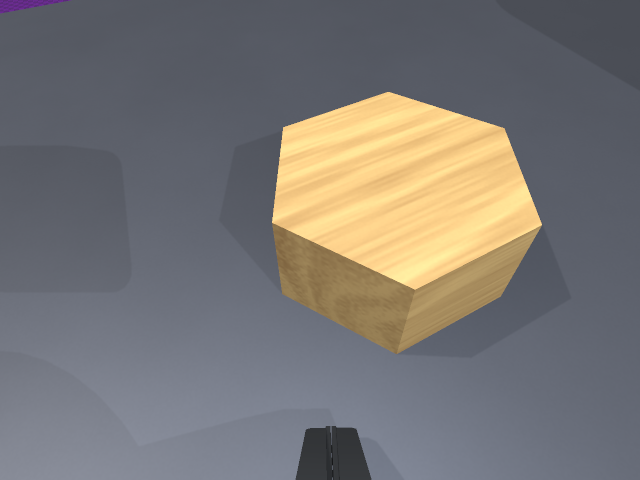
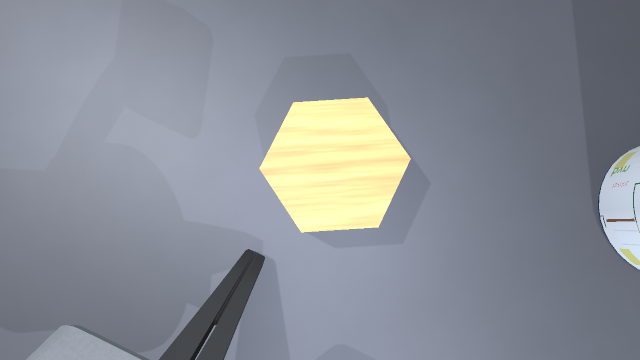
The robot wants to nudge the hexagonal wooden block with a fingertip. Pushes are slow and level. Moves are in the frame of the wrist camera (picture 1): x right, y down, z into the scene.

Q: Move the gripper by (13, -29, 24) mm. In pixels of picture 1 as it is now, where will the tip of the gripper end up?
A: (376, 295)

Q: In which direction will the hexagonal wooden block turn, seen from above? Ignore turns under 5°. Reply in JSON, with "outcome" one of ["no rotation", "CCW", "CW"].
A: {"outcome": "no rotation"}

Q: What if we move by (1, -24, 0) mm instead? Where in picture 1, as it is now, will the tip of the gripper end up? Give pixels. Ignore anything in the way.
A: (335, 334)
